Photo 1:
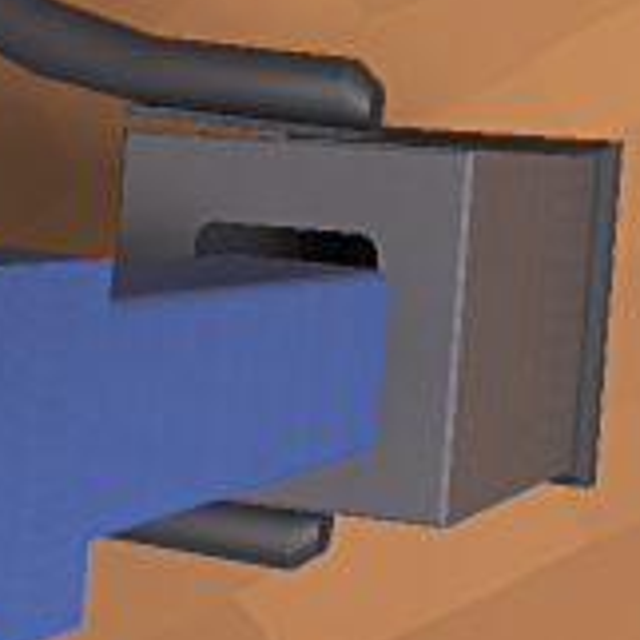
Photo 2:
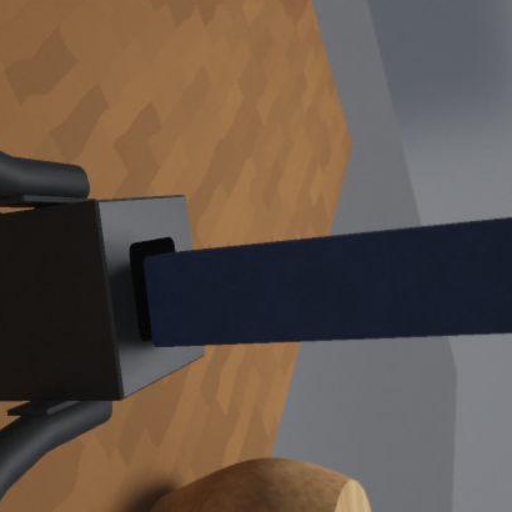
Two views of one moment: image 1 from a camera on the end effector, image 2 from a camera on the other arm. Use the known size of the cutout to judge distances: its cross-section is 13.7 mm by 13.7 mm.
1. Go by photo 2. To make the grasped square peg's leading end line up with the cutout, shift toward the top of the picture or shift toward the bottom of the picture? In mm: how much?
up, 1.6 mm
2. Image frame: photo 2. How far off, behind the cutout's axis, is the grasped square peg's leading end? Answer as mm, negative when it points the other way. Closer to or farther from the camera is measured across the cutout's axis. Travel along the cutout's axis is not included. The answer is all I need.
1.8
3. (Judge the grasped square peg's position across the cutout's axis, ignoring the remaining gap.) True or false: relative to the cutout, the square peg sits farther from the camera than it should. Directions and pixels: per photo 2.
True
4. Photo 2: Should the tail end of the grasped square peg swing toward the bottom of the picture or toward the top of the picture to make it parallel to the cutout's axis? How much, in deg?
0°
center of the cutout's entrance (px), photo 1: x=279, y=324
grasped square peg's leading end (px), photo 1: x=294, y=352
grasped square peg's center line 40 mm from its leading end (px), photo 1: x=43, y=399
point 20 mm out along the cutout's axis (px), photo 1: x=168, y=340
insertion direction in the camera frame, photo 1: [0.37, -0.07, 0.93]
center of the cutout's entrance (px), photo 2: x=158, y=287
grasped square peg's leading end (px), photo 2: x=169, y=297
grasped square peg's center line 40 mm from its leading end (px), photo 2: x=459, y=276
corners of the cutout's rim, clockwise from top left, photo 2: x=127, y=243, x=173, y=235, x=184, y=325, x=140, y=343
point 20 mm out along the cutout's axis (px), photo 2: x=290, y=276
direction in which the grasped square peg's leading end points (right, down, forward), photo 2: [-0.89, 0.08, 0.44]
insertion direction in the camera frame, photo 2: [-0.89, 0.08, 0.44]
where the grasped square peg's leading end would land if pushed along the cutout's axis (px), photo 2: x=164, y=297
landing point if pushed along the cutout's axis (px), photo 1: x=298, y=351
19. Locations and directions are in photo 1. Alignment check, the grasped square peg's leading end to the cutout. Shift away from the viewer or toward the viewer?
away
